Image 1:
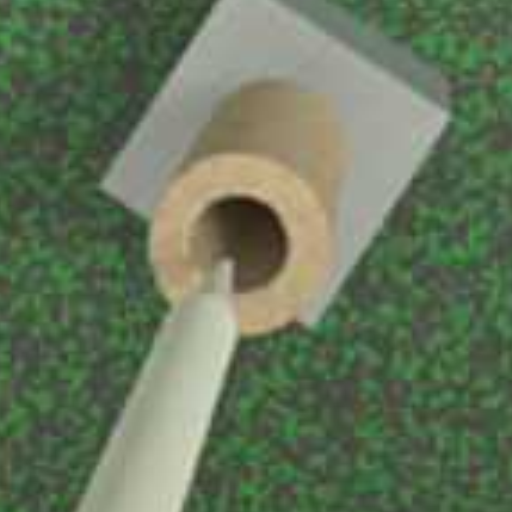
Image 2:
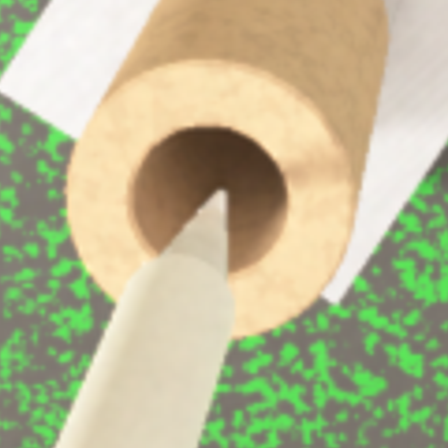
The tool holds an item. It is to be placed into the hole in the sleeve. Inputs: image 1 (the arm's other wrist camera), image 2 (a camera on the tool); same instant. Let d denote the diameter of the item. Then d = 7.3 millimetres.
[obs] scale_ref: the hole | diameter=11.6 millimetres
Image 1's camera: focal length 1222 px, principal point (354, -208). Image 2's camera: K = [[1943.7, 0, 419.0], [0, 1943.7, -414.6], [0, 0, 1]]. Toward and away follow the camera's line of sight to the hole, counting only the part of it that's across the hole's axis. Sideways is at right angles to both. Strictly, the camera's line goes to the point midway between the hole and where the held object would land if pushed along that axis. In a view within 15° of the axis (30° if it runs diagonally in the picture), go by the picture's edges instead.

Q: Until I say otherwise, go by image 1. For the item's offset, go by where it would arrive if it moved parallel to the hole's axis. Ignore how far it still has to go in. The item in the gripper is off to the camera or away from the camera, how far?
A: Away from the camera, 1.6 mm.
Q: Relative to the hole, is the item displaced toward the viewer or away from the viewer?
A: Away from the viewer
